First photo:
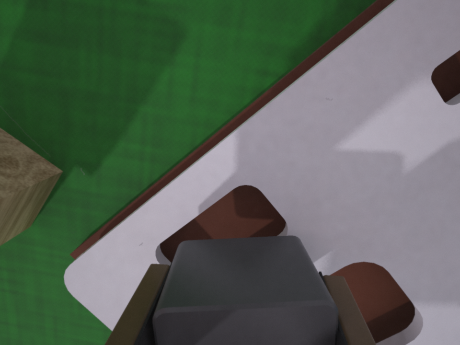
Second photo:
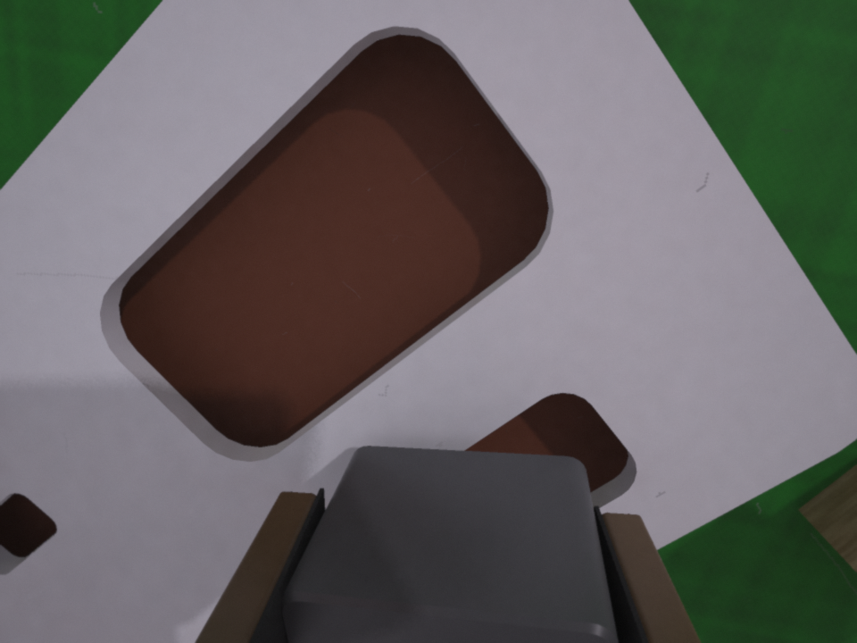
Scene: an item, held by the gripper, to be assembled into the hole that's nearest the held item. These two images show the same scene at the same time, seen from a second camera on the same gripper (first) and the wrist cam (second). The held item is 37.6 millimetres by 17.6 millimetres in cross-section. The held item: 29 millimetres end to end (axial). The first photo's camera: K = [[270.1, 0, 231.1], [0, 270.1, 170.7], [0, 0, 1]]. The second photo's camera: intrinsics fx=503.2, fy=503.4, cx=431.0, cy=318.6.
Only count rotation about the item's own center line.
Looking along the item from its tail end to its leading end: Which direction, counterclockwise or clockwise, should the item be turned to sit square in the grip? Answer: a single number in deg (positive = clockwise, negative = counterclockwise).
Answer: 4
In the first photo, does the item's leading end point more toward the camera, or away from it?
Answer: Away
